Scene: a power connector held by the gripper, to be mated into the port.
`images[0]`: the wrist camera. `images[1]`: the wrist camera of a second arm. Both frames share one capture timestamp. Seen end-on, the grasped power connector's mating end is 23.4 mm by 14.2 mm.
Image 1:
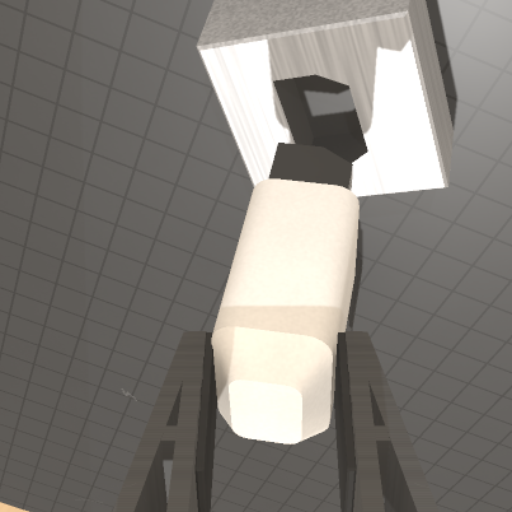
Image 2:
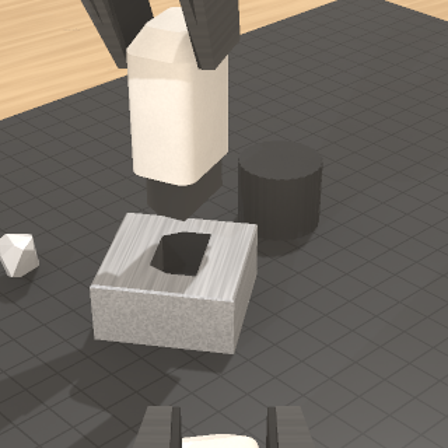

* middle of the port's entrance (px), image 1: [323, 124]
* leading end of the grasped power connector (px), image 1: [315, 192]
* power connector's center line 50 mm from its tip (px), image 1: [269, 398]
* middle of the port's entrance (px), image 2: [179, 252]
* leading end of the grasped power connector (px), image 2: [182, 198]
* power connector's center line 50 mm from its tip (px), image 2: [177, 30]
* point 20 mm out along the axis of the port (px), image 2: [178, 193]
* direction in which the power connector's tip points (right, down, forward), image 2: [0.00, 0.78, 0.62]
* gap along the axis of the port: 16 mm
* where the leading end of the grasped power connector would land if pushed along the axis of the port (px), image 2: [183, 245]
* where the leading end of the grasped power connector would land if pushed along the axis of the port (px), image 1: [326, 138]
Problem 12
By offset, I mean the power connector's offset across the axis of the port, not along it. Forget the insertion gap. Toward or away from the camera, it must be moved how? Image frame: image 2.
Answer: Toward the camera
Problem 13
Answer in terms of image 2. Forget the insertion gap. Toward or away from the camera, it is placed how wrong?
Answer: Too far away from the camera
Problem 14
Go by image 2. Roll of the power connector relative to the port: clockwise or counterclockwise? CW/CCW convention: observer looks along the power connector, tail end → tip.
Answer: clockwise
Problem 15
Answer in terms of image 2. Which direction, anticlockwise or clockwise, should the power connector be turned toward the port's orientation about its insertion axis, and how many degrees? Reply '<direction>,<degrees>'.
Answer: anticlockwise,16
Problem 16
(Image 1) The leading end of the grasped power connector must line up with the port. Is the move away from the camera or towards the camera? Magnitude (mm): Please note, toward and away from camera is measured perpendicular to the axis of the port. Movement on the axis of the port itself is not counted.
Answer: towards, 4 mm
